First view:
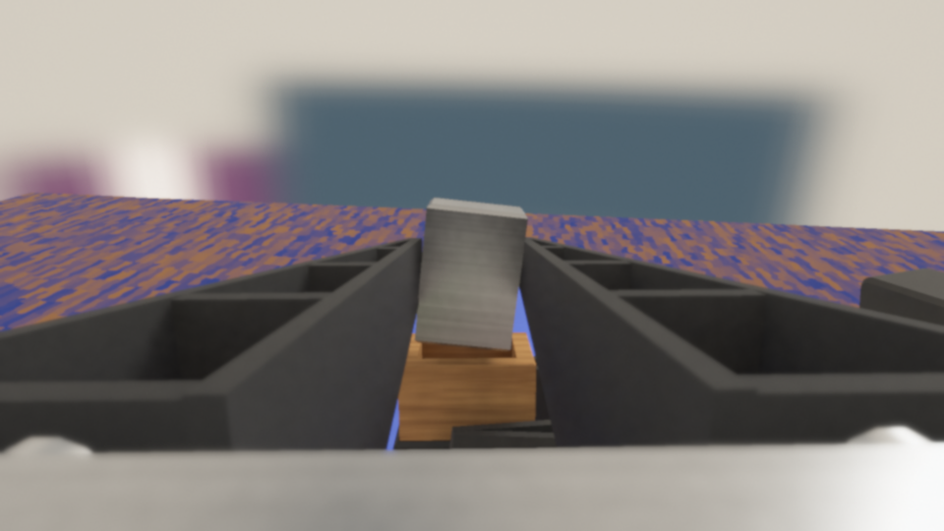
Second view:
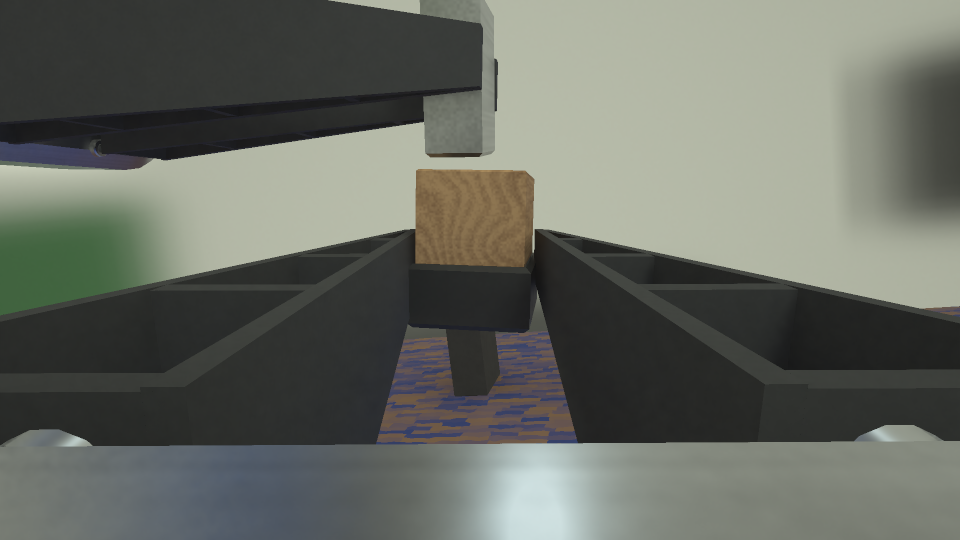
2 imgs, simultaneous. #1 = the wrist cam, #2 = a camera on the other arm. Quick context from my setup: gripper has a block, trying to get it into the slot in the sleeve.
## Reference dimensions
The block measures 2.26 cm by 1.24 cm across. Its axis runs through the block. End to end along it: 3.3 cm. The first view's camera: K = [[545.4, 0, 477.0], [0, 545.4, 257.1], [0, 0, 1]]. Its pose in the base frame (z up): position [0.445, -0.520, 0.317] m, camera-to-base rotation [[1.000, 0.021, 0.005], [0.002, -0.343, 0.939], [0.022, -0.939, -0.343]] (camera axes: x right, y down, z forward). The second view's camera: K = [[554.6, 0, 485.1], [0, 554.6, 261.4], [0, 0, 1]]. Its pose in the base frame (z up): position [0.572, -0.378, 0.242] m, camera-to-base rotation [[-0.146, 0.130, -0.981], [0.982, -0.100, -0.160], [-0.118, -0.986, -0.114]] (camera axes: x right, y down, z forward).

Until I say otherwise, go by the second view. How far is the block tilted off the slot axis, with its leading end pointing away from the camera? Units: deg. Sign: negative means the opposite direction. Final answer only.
6.3
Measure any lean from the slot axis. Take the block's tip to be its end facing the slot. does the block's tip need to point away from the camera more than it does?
no
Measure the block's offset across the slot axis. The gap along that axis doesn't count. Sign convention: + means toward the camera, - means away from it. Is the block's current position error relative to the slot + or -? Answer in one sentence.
The error is -.
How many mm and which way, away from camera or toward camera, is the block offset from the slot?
1.7 mm away from the camera.
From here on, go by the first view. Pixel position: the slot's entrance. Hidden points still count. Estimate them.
x=466, y=347
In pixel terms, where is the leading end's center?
x=462, y=338
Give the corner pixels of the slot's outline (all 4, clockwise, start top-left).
x=421, y=338, x=512, y=337, x=516, y=357, x=416, y=358
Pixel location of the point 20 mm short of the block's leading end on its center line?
x=471, y=259
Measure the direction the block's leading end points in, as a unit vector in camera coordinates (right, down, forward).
[-0.11, 0.97, 0.23]
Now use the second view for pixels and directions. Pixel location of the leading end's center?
x=463, y=155
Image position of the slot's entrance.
x=481, y=173
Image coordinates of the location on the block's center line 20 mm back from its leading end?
x=461, y=65
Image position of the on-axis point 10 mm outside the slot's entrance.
x=482, y=129
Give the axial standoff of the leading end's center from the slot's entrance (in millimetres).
4.1
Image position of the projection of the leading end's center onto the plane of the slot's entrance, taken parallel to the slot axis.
x=462, y=173
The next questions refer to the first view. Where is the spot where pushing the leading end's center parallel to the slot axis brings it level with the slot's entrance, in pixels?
x=462, y=354
